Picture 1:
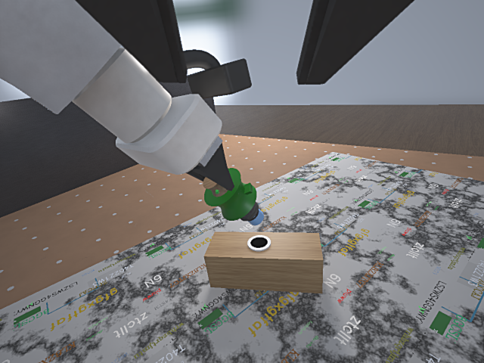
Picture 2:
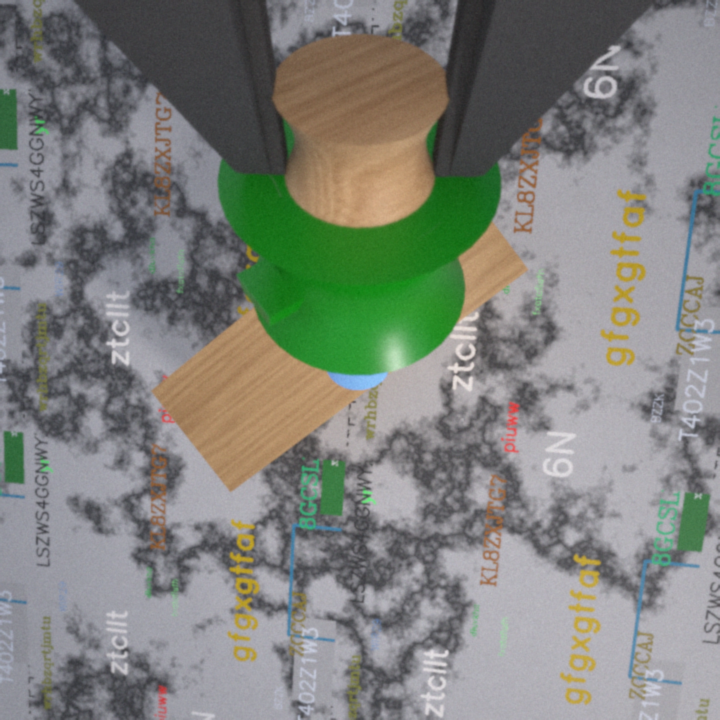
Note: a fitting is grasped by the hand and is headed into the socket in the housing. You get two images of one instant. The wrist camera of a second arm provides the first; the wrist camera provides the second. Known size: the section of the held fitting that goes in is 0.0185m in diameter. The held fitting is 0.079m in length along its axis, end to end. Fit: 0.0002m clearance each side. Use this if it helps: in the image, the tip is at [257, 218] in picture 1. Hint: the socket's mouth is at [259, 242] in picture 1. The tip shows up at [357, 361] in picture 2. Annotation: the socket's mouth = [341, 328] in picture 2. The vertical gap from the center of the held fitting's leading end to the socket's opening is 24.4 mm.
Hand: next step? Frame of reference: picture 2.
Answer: Tilt the fitting's tail end 5 degrees left and 34 degrees down in the image, pivoting on its tip. Move the fitting 8 mm left and 8 mm up in the image. Then guide it straight in.
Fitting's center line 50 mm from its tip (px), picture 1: [230, 194]
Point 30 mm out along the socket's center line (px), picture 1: [256, 219]
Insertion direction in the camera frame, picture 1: [0.11, 0.90, 0.41]
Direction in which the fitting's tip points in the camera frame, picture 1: [0.56, 0.57, 0.60]
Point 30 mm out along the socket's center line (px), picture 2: [326, 333]
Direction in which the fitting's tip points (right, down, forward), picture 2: [-0.01, 0.47, 0.88]
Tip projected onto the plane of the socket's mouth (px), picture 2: [365, 352]
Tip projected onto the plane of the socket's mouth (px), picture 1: [258, 236]
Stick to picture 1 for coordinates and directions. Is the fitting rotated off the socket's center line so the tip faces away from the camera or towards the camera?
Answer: Away
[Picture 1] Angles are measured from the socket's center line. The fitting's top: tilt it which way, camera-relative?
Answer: Away from the camera.
